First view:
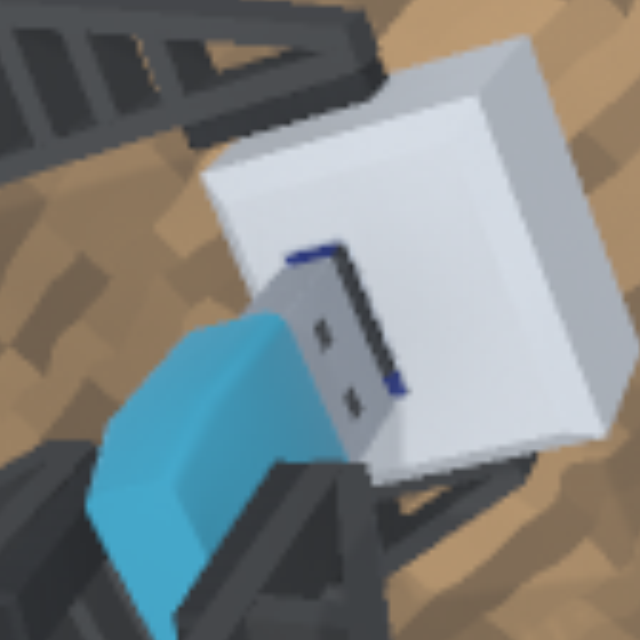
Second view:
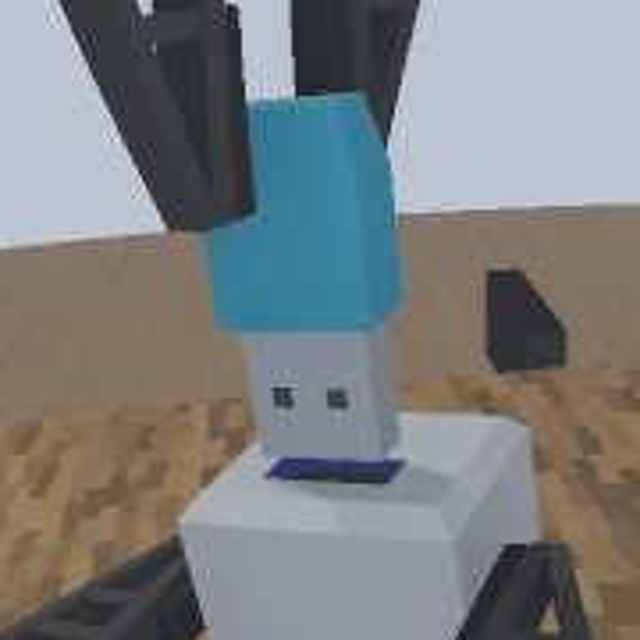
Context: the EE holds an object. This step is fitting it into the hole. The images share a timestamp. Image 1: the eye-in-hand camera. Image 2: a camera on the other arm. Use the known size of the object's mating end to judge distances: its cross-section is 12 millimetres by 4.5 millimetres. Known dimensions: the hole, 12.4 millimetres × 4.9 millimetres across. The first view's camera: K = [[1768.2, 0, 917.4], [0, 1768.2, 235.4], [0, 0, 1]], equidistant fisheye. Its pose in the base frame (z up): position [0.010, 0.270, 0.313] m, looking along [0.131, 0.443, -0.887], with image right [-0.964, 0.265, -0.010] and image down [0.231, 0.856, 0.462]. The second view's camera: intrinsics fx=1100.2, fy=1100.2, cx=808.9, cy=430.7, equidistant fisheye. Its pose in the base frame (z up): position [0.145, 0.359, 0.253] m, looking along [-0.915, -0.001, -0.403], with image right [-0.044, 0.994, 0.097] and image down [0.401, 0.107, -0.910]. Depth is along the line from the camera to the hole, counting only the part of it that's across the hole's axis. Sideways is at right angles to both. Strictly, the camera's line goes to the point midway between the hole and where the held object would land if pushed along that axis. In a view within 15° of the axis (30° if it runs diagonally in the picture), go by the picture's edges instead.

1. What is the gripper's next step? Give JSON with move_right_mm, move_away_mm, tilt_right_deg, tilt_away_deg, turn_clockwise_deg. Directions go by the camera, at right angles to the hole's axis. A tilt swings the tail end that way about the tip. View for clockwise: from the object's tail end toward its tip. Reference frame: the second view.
{"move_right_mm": 0.0, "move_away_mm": 0.1, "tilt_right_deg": 0, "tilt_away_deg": 0, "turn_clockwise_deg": 0}
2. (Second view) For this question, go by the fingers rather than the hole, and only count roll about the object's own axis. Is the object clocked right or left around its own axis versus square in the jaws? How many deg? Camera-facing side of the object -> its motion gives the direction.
17° right
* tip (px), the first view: [337, 338]
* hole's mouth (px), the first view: [346, 325]
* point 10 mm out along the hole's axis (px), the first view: [297, 392]
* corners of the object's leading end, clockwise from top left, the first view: [277, 269], [332, 254], [396, 406], [341, 418]
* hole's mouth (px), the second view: [334, 469]
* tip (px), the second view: [331, 449]
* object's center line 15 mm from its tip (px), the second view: [305, 283]
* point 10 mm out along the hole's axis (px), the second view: [316, 362]
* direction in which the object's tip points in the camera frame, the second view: [-0.01, 0.91, 0.41]
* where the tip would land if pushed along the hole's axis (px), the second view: [334, 469]
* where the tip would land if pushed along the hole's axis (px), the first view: [346, 326]
